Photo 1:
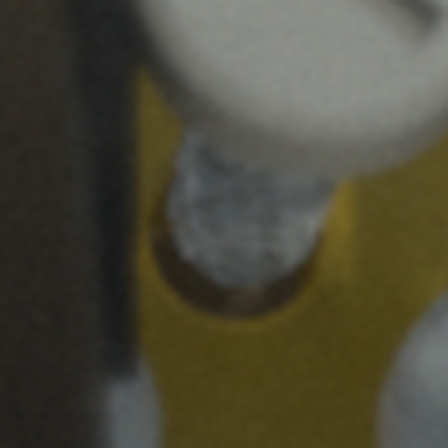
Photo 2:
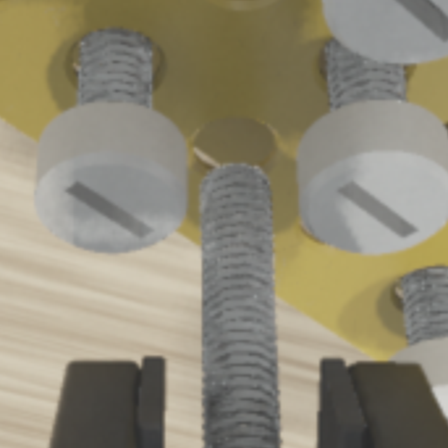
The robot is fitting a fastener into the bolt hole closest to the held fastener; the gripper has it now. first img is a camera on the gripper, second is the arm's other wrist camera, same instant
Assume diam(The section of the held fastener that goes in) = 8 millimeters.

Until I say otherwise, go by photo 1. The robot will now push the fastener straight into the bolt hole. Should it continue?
Yes. It's lined up and straight, so slide it straight in.
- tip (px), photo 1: (242, 213)
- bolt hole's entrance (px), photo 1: (235, 231)
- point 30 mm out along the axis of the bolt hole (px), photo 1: (279, 93)
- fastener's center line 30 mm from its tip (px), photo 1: (289, 67)
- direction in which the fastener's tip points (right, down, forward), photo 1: [0.04, 0.36, 0.93]
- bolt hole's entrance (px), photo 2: (234, 150)
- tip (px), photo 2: (235, 185)
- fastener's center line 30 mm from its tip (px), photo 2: (241, 414)
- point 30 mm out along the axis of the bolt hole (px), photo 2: (240, 371)
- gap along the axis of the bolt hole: 5.3 mm
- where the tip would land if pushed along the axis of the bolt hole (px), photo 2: (234, 149)
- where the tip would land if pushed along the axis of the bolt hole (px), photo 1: (235, 234)
